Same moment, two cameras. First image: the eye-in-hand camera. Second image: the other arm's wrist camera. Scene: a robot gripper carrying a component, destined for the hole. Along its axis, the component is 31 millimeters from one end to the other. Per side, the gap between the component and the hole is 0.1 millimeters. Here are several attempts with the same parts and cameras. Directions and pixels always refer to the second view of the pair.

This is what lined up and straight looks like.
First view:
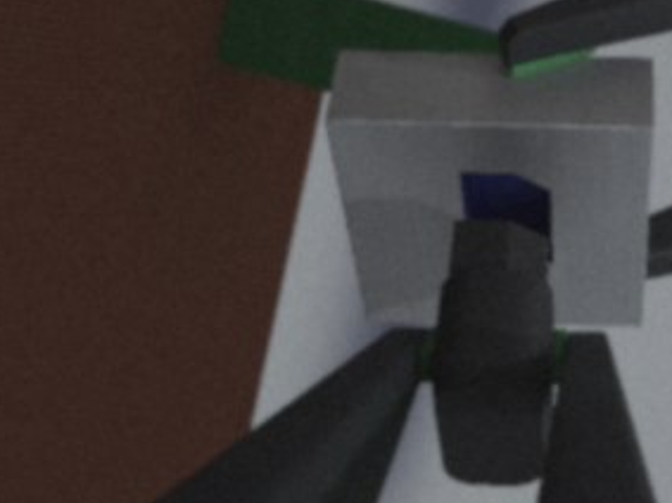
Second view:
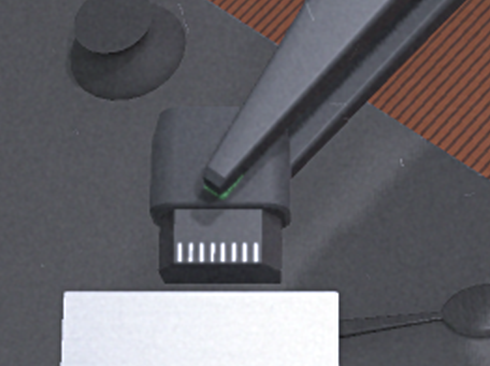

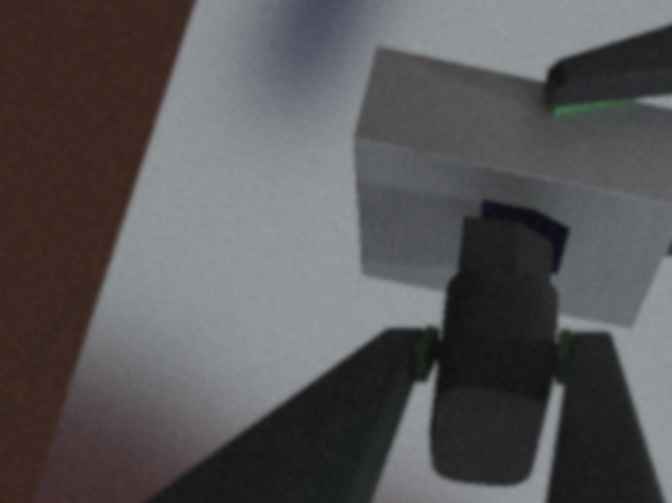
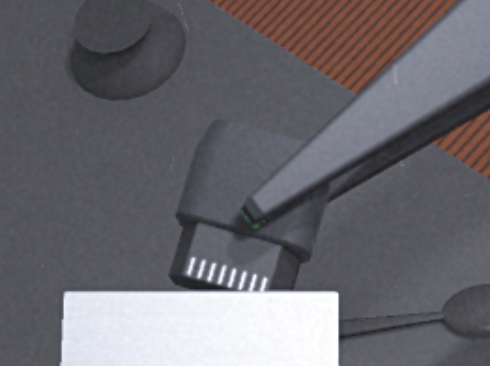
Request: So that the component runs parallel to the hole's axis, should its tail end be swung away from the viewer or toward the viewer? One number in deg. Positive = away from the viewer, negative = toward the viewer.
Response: 6
